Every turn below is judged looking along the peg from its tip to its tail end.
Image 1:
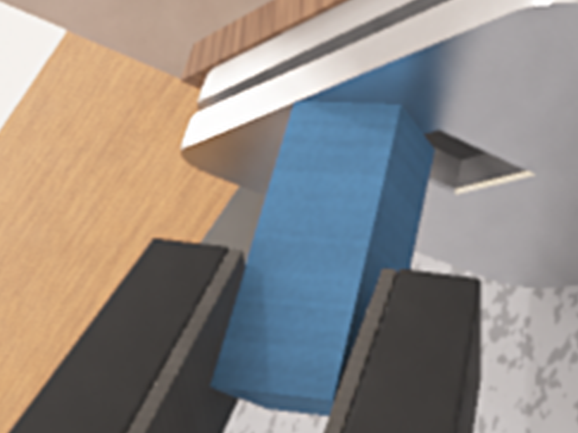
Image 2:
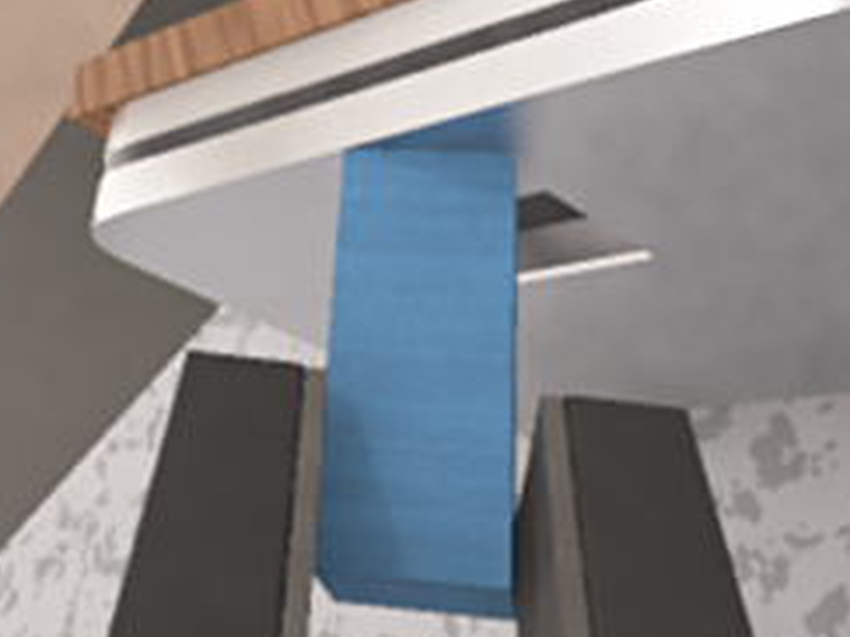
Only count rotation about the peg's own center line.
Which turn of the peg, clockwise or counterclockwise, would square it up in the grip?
counterclockwise
